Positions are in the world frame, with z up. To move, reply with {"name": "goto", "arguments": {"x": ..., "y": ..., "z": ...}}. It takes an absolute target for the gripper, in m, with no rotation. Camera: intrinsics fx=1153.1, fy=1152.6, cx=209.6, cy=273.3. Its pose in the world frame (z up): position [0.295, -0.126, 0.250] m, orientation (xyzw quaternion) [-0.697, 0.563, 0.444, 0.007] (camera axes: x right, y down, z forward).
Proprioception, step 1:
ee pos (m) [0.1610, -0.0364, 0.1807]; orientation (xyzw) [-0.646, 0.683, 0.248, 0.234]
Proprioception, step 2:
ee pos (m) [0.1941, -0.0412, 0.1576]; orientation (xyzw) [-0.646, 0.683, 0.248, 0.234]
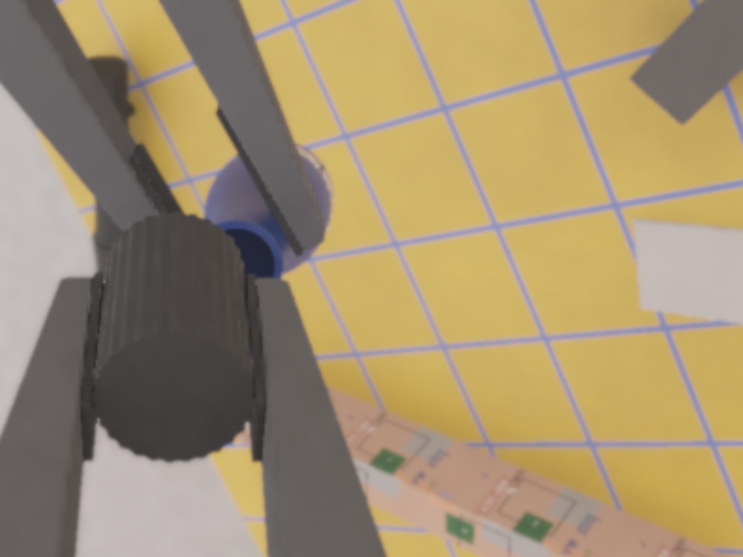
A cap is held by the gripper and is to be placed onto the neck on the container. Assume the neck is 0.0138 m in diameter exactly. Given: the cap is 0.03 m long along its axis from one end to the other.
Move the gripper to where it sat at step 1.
{"name": "goto", "arguments": {"x": 0.1610, "y": -0.0364, "z": 0.1807}}
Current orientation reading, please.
[-0.646, 0.683, 0.248, 0.234]
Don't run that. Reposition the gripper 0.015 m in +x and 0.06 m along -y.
{"name": "goto", "arguments": {"x": 0.2091, "y": -0.1012, "z": 0.1576}}
